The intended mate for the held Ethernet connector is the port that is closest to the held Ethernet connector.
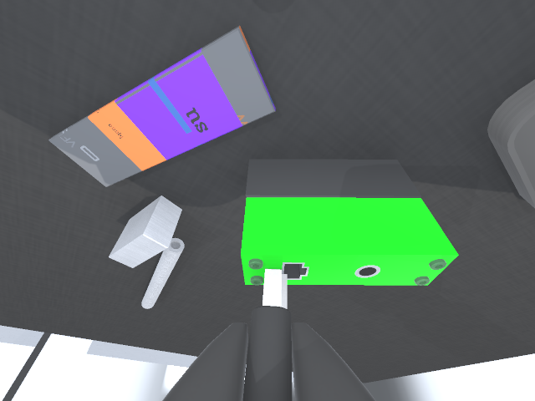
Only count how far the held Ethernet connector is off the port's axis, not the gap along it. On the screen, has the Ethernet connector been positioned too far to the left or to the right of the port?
It has been positioned too far to the left.
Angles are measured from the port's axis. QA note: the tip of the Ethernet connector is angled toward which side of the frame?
Right
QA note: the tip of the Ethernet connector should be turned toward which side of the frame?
Left
